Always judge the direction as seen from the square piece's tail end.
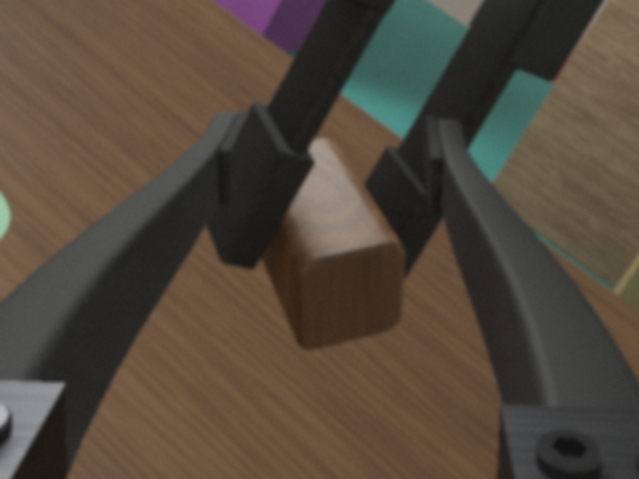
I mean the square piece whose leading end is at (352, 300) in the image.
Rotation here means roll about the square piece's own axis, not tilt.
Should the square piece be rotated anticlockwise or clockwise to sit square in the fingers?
anticlockwise
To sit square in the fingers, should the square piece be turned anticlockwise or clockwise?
anticlockwise
